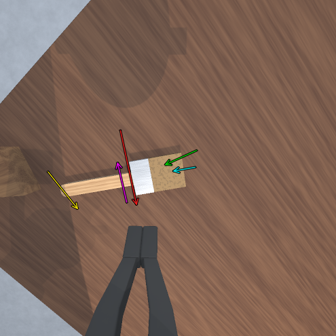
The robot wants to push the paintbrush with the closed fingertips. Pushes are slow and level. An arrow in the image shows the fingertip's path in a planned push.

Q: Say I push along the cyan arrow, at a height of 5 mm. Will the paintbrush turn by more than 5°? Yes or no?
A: No
